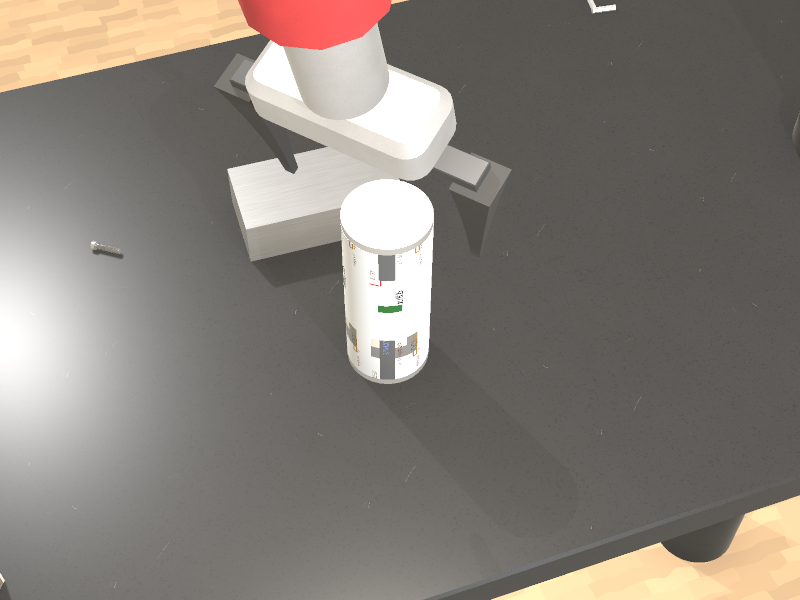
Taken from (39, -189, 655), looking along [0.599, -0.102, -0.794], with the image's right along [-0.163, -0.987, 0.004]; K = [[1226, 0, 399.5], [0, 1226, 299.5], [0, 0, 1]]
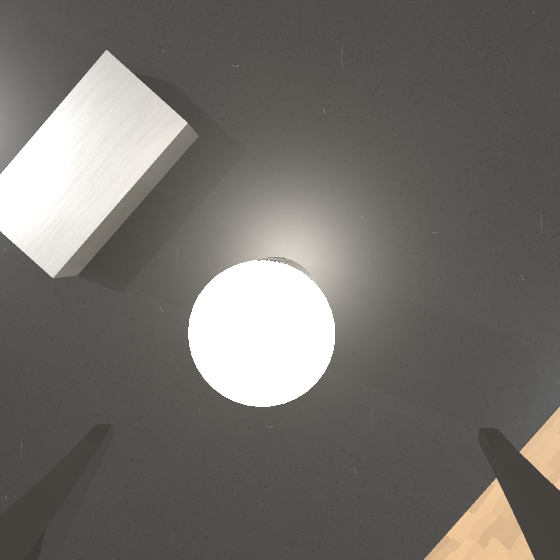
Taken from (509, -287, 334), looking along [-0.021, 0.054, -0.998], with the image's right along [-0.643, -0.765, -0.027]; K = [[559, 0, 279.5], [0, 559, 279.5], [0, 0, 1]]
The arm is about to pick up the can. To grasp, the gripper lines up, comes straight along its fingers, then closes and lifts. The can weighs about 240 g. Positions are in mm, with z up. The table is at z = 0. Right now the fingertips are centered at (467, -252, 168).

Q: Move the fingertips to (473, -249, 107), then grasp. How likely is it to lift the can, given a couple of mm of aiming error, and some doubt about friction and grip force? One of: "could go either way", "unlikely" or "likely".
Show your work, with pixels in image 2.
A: Open fingertips: (147, 377) and (416, 379)
Their height above the table: 107 mm
Way in: clear.
The fingers overlap it by 25 mm from their tips.
They meet a corner or a slope.
That's too steep for friction to hold.
Answer: unlikely
